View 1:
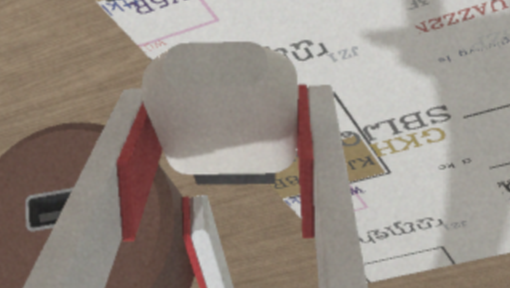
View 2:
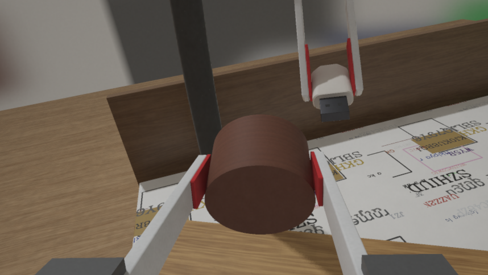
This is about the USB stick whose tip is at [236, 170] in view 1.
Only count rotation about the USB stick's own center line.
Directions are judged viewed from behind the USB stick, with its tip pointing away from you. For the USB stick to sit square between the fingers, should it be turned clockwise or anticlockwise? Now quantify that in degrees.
0 degrees
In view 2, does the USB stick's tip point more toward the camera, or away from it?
Toward
